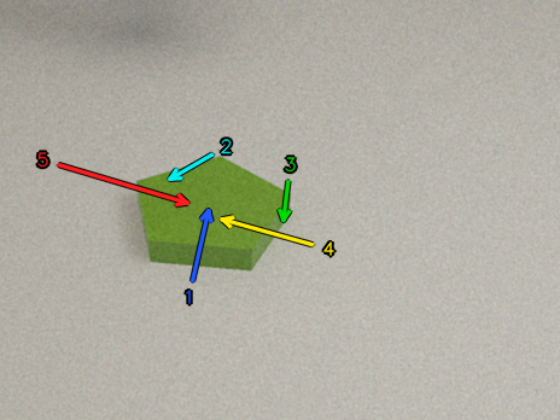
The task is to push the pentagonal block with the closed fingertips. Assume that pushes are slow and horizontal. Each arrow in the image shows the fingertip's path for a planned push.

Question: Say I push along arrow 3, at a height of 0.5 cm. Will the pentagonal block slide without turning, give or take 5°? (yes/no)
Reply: no
